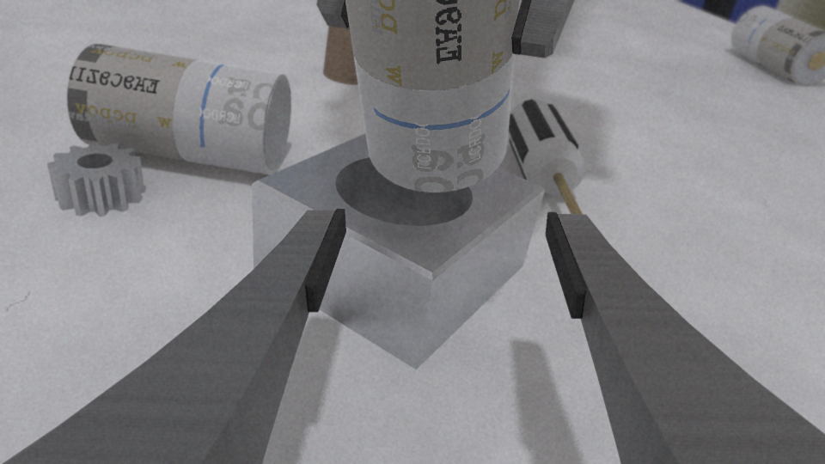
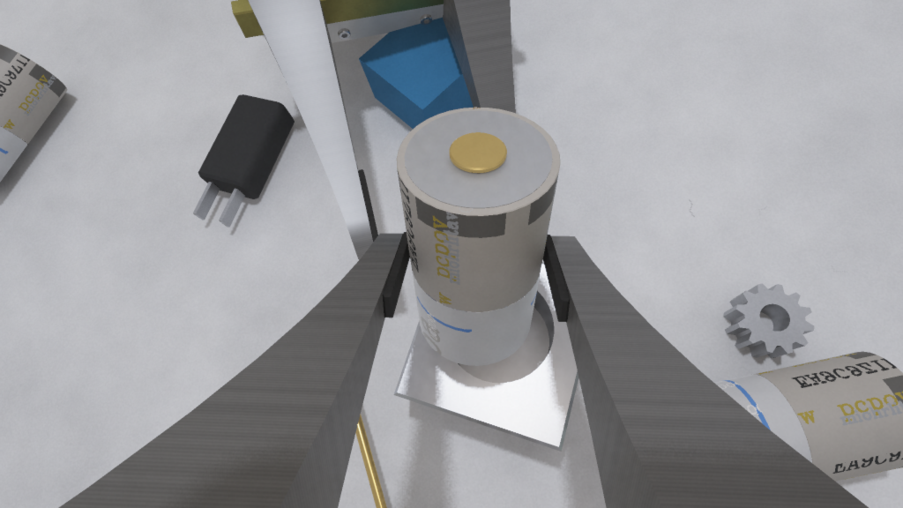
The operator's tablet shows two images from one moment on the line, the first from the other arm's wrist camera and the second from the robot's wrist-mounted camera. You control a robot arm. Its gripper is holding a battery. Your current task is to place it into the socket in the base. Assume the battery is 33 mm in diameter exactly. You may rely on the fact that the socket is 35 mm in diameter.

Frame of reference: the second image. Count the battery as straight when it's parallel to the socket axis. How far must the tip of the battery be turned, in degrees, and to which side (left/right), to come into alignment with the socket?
5 degrees, right

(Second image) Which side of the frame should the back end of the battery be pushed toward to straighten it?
Left
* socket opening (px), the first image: (404, 187)
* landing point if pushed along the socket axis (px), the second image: (478, 325)
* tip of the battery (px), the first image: (437, 143)

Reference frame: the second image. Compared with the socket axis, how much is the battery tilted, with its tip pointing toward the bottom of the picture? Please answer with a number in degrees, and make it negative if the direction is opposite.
19

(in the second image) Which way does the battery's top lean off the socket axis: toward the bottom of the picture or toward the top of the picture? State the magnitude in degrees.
19° up
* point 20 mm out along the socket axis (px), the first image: (414, 114)
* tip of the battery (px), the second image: (475, 315)
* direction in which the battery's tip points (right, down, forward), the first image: [0.05, 0.63, 0.77]
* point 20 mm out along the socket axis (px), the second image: (496, 313)
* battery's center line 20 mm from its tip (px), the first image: (434, 72)

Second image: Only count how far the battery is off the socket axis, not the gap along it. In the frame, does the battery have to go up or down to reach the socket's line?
It has to go down in the frame.
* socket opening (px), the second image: (498, 327)
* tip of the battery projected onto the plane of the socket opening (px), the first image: (428, 195)
